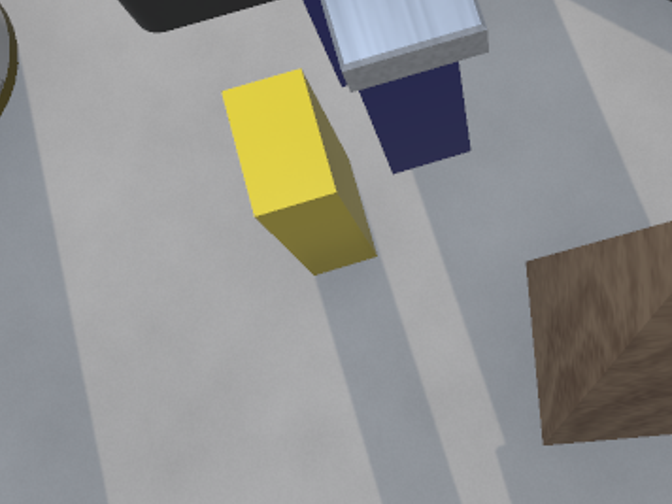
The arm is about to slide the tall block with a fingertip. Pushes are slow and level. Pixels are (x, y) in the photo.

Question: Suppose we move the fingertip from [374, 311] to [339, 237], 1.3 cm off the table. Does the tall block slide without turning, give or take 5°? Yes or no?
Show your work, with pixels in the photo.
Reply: In the photo, it goes mostly up.
The center of mass is at [308, 183]. Projected to the push's height, it's at [322, 203].
The push's line passes through the center of mass.
Pushing up, through the center of mass, slides it with almost no turn.
Answer: Yes
